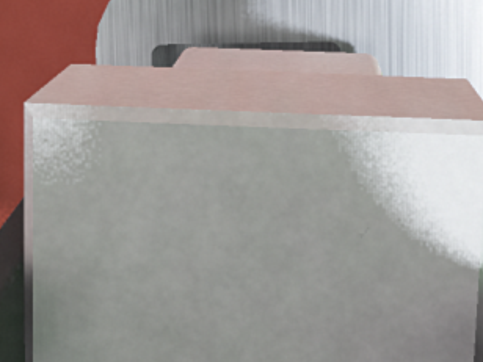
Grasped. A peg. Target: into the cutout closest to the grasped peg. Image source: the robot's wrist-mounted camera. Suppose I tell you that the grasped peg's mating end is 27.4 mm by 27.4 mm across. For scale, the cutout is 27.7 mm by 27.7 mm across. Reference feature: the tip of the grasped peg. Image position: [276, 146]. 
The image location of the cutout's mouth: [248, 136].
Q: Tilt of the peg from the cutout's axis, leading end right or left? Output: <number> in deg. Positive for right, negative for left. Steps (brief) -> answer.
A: Leading end at [276, 146]
50 mm back along its center line: [259, 277]
If it were straight, that would be at [253, 277]
The difference has a component of 6.2 px right
At about 10.48 px/mm, that's 6.2 / 10.48 = 0.6 mm
Its tail end leans asin(0.6 / 50) = 1° that way, so its leading end points left
Answer: -1
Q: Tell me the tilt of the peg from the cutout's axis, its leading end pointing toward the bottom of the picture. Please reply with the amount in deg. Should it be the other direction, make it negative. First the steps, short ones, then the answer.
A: Leading end at [276, 146]
50 mm back along its center line: [259, 277]
If it were straight, that would be at [253, 277]
The difference has a component of 0.4 px toward the bottom of the picture
At about 10.05 px/mm, that's 0.4 / 10.05 = 0.0 mm
Its tail end leans asin(0.0 / 50) = 0° that way
Answer: 0
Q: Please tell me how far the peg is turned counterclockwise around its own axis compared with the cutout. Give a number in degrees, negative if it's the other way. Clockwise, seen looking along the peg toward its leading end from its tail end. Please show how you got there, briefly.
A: Across its leading end, its midline runs from [178, 143] to [374, 150]
Matched to the cutout, that would run from [178, 148] to [374, 145]
So it's rolled about 3° clockwise
Answer: -3
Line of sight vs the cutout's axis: 14°
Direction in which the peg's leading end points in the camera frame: [0.05, -0.14, 0.99]
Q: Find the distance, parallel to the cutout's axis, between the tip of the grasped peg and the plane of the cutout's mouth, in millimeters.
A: Hard to tell when looking along the axis: about 2 to 19 mm. A side view would help.
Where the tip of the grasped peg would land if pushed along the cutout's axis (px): [278, 135]
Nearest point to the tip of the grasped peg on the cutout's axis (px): [244, 148]
